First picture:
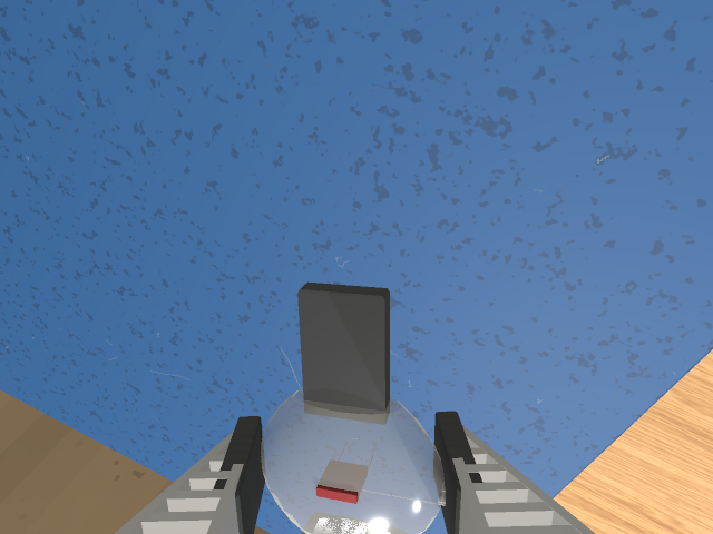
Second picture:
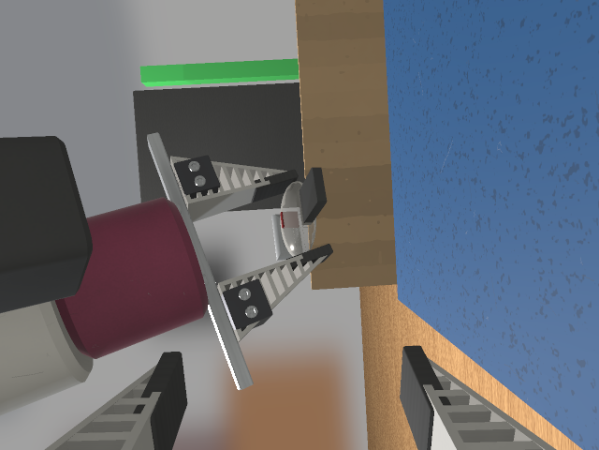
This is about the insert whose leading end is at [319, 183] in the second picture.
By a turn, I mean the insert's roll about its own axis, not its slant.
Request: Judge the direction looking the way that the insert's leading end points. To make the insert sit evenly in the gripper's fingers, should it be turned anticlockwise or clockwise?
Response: clockwise

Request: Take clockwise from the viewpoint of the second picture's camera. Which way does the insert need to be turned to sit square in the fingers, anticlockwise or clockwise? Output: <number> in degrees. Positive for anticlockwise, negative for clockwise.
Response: 17

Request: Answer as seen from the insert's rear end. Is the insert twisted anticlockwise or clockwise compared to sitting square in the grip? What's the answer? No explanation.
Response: anticlockwise
